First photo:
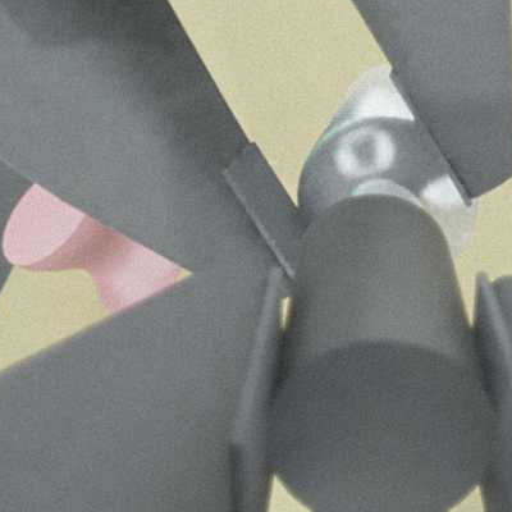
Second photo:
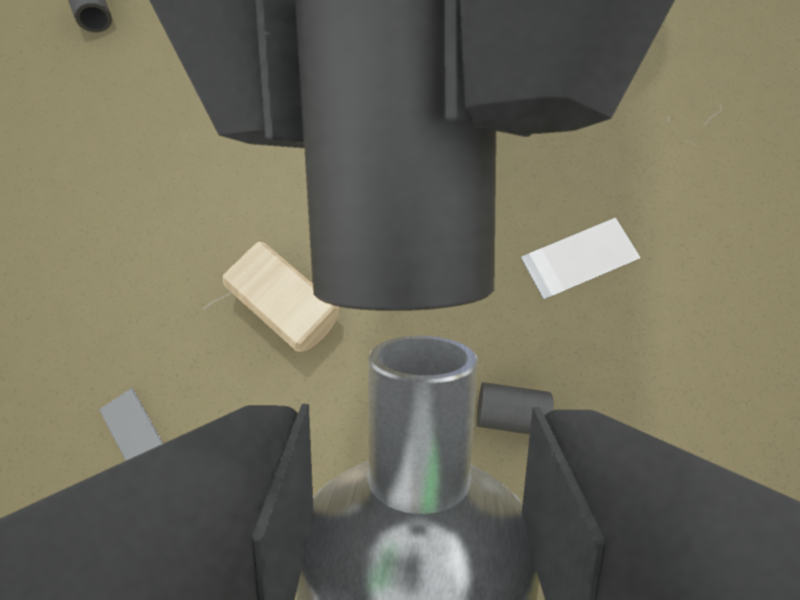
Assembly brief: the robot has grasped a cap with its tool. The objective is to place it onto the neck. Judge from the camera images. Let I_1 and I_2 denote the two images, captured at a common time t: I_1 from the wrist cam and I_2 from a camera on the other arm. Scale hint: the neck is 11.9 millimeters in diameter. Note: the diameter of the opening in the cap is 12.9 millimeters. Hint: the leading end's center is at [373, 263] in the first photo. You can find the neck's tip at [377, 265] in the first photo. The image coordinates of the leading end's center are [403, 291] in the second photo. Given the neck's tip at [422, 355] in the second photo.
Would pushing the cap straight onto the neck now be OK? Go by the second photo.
No. Swing the cap's rear end 2 degrees to the right and 6 degrees nearer to the camera, pivoting on its leading end. Shift the cap 2 mm to the right and 4 mm further from the camera. Then slide it straight on.
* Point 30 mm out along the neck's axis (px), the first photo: [354, 424]
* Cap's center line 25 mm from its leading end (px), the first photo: [380, 425]
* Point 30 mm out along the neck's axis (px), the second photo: [432, 50]
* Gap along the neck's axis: 8 mm
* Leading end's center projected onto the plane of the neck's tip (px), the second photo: [402, 369]
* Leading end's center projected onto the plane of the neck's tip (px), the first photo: [378, 234]
